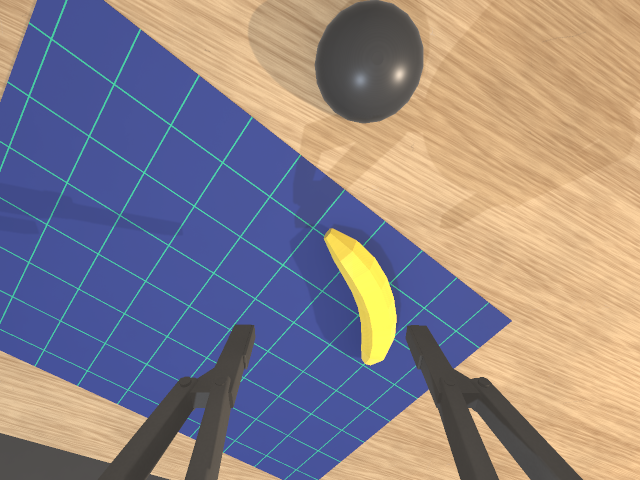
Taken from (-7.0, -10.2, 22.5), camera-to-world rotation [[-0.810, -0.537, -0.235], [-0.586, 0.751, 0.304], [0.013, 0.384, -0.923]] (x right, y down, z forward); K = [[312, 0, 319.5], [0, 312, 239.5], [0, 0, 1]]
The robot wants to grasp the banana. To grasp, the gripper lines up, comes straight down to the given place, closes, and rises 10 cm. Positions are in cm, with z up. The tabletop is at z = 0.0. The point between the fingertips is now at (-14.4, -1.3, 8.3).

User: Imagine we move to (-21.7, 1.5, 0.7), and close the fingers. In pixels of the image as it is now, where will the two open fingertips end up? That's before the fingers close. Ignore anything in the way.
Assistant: (325, 335) and (423, 335)

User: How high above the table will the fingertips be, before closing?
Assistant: 0.7 cm

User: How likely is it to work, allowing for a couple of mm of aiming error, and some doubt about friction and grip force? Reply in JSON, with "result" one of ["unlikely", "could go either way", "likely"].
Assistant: {"result": "likely"}

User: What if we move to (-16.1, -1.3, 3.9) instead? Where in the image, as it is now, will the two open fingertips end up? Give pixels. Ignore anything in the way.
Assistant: (287, 302) and (408, 303)

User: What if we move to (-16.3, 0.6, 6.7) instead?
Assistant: (268, 349) and (400, 349)

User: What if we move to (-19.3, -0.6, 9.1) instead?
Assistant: (318, 389) and (464, 389)

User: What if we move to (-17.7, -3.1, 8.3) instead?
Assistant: (320, 337) and (469, 338)

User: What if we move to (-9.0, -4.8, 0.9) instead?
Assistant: (233, 194) and (354, 196)

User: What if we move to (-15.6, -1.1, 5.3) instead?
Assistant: (276, 313) and (405, 313)

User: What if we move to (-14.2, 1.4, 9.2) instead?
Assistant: (222, 373) and (375, 373)
